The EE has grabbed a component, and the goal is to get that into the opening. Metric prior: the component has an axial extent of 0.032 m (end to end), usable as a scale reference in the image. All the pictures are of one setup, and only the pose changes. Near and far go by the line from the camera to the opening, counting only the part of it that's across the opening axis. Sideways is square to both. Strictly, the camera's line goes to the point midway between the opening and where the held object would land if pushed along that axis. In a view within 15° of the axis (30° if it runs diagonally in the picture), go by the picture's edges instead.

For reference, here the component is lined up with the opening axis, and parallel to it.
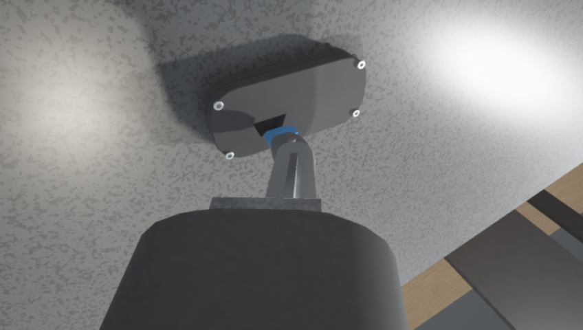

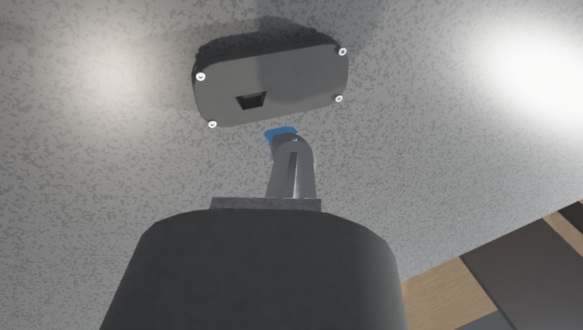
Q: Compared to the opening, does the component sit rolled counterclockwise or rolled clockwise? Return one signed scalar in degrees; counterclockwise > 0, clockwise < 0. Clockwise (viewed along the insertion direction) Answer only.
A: -6

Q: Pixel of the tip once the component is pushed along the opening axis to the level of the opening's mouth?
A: (260, 99)

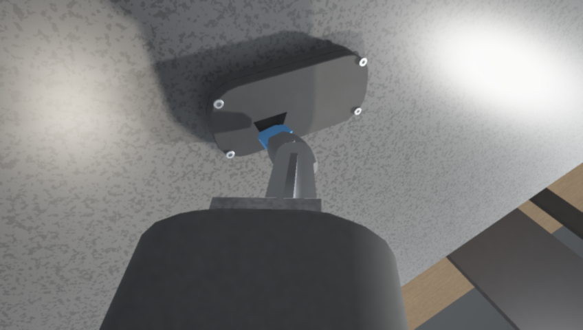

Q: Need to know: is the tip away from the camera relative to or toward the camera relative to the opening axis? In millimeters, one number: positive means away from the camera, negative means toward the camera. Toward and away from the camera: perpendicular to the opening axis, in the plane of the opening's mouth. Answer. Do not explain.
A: -2.2

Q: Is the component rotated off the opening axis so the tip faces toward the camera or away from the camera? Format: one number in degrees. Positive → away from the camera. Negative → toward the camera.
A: -10

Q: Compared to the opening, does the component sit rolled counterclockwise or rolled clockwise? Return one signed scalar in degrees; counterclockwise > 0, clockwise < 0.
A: 0

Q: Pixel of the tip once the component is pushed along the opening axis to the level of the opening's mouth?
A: (263, 126)

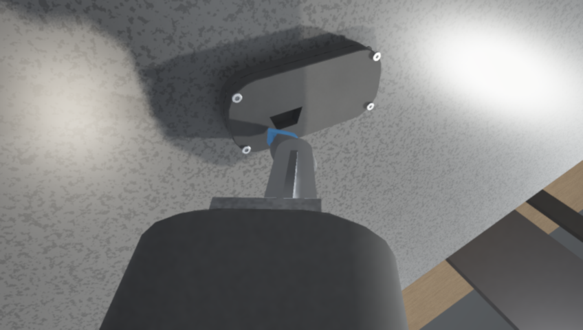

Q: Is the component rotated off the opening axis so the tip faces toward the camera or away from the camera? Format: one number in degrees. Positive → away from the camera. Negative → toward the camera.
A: 0

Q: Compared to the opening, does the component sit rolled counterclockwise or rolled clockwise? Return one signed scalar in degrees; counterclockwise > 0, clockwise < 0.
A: -30

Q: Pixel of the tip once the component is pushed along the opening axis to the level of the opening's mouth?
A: (272, 129)

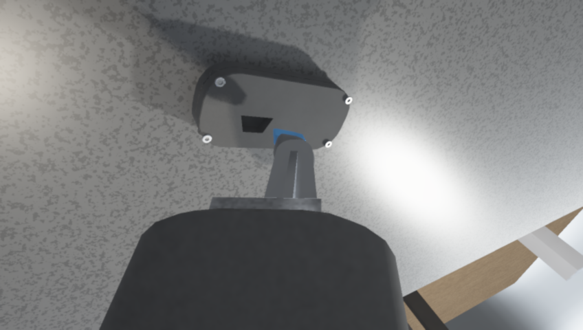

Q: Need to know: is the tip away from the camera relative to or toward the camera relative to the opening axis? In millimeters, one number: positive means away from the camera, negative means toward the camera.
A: +6.9

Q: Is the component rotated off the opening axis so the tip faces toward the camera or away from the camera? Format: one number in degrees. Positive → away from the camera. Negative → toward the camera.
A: +9

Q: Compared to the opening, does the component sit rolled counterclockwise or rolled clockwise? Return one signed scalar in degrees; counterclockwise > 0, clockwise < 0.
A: 0

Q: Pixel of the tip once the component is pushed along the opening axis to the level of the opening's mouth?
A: (274, 122)

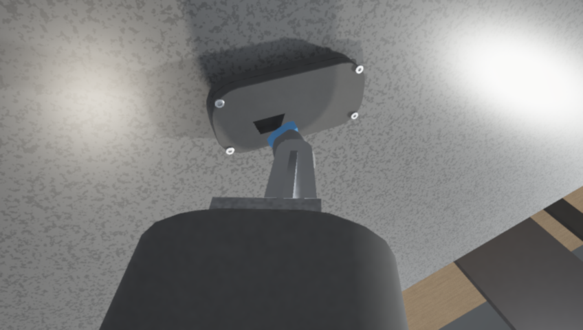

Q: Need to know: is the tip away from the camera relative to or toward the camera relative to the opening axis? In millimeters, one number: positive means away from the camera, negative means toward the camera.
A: -4.4

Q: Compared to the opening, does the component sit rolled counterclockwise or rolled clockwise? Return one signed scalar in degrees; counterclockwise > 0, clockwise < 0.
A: +28

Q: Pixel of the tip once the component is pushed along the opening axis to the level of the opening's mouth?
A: (272, 115)

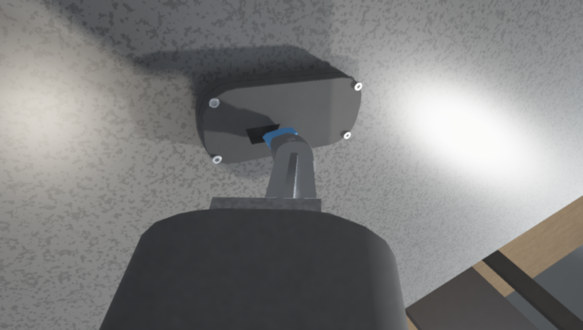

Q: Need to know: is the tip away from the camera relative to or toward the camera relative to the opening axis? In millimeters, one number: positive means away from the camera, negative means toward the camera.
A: +3.5

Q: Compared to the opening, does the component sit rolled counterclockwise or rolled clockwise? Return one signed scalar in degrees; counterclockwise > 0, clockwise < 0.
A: +10

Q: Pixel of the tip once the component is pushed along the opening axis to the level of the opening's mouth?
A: (273, 132)

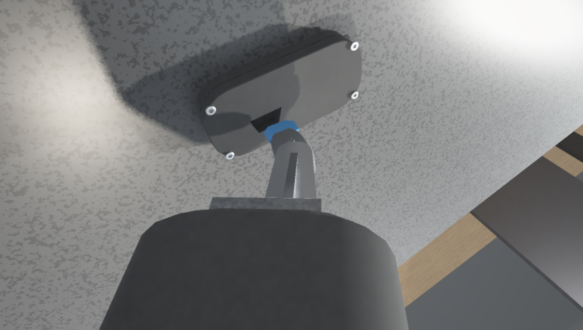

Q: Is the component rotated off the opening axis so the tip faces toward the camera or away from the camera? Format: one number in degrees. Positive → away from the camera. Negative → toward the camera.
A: -3

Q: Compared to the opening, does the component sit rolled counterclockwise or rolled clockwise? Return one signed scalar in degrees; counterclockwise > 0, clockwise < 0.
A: -1

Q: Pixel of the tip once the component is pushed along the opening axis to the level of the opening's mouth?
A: (271, 119)
